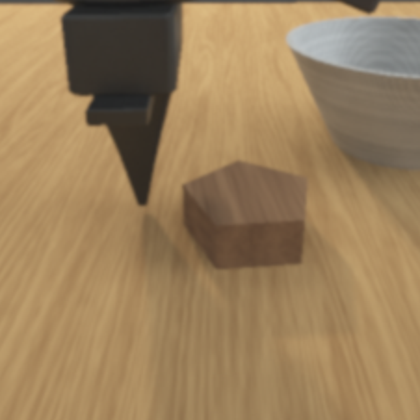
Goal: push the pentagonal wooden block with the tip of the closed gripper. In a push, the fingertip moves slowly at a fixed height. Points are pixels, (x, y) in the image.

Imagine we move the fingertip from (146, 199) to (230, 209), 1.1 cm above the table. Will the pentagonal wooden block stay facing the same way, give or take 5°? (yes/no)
yes
